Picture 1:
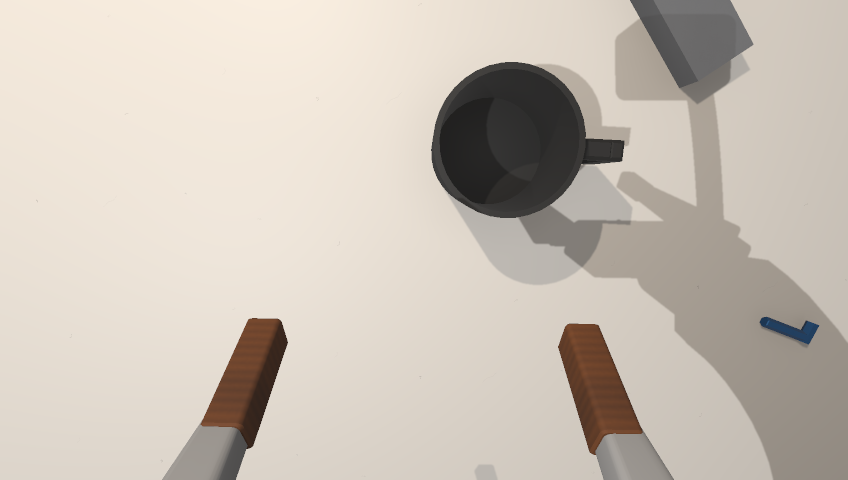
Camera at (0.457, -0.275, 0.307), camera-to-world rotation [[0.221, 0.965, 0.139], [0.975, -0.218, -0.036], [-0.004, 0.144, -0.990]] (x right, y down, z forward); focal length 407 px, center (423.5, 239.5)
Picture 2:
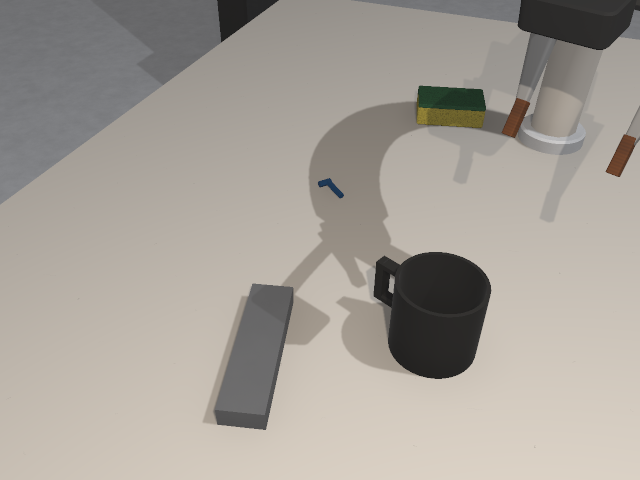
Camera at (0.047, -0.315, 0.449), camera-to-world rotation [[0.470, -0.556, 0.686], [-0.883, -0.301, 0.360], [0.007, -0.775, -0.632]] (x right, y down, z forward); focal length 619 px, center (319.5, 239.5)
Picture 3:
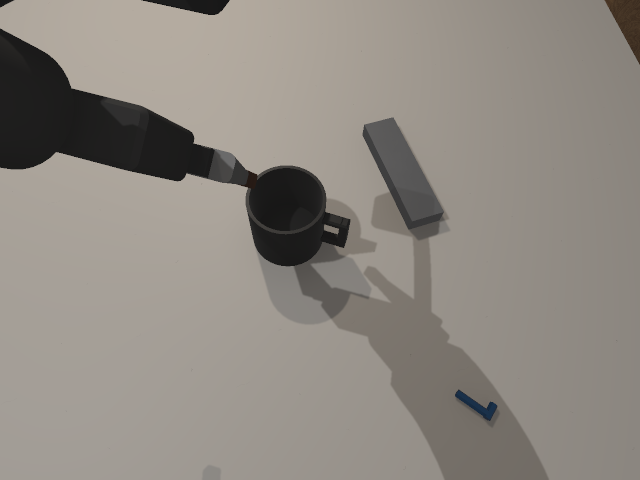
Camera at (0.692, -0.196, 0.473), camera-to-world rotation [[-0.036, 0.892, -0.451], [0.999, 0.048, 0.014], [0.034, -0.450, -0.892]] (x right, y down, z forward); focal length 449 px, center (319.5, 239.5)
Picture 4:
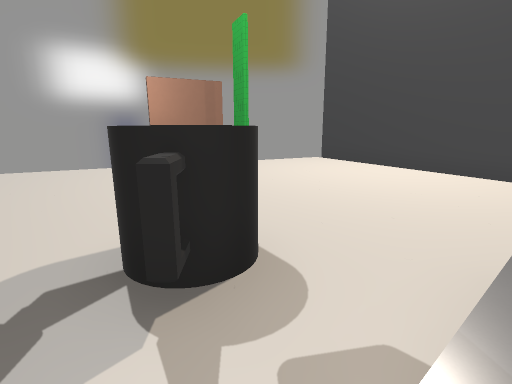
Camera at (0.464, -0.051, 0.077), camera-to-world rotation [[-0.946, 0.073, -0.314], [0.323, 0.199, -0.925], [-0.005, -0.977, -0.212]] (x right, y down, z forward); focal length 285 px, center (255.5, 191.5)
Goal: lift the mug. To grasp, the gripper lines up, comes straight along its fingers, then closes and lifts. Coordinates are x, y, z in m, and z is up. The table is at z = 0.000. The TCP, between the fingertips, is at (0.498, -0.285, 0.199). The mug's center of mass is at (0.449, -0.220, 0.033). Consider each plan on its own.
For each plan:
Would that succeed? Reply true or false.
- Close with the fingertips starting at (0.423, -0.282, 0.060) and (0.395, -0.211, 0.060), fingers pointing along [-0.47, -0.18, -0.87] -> false
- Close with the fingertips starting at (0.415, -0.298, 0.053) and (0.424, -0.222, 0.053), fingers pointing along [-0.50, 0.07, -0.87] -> true
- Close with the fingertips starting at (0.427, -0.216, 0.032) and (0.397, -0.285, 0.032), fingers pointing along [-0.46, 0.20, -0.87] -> true
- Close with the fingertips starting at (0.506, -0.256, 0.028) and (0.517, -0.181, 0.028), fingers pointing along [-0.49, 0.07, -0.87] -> false
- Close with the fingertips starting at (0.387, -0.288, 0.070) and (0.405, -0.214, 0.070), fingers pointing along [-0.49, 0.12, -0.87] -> false
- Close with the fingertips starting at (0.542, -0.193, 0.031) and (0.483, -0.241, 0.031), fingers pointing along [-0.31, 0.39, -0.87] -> false
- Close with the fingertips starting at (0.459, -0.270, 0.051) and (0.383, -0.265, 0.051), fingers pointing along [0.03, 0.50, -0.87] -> false
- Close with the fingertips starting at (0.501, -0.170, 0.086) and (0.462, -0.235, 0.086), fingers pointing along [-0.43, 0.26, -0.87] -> false
